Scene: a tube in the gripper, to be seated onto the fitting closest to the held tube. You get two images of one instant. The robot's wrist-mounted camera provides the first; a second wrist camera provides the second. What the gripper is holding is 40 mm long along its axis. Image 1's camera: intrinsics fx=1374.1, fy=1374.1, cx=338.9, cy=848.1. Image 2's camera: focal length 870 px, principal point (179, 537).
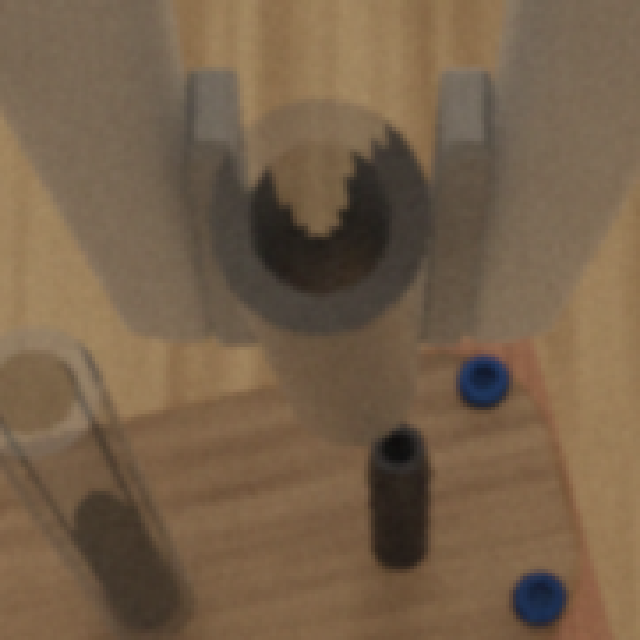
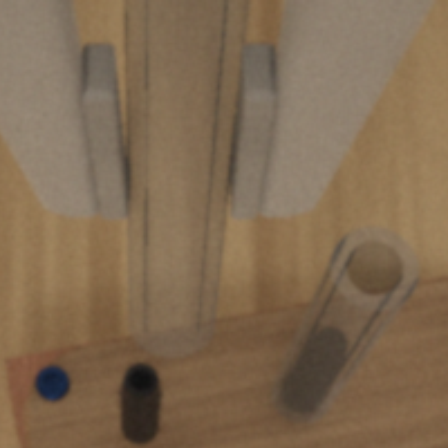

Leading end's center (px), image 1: (351, 378)
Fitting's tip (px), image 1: (398, 448)
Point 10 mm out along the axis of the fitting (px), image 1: (396, 386)
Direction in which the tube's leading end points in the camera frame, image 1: [0.04, -0.17, 0.98]
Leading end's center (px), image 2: (171, 326)
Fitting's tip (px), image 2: (141, 379)
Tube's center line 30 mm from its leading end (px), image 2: (183, 65)
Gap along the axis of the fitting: 14 mm
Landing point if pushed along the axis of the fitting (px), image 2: (166, 370)
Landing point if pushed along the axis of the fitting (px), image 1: (358, 463)
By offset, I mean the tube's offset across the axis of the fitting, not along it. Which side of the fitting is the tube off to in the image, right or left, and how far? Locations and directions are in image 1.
Left, 3 mm
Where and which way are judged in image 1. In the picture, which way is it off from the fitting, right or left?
left
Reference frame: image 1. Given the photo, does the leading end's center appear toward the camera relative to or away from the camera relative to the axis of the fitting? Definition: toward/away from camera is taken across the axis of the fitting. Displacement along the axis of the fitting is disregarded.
Toward
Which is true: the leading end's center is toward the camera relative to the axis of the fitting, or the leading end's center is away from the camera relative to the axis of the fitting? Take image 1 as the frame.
Toward
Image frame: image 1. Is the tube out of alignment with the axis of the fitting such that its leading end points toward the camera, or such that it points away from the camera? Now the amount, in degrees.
Away, 19 deg
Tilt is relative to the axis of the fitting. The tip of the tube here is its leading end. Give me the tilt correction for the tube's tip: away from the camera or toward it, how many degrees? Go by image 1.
Toward the camera, 19°
